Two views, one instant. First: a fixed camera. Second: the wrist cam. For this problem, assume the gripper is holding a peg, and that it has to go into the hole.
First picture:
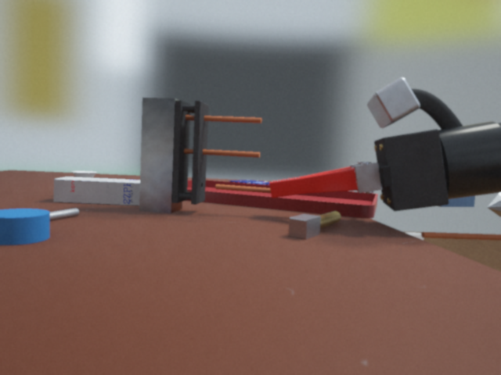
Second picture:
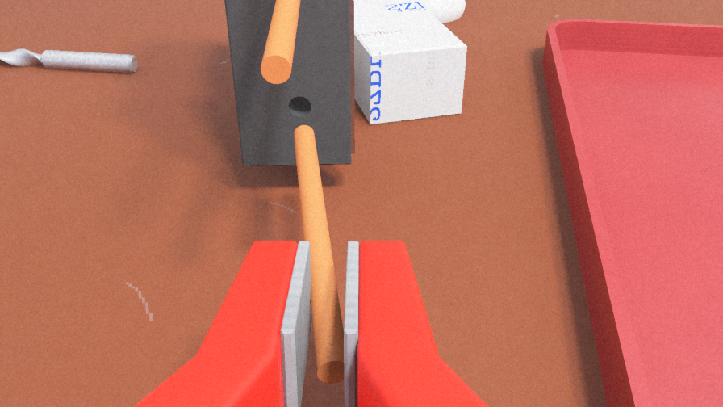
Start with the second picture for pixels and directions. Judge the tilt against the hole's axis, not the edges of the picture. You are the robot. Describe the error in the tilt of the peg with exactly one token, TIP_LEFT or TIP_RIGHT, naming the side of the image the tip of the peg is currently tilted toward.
TIP_LEFT

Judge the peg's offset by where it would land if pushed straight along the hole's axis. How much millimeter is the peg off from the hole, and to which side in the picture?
1.3 mm to the right
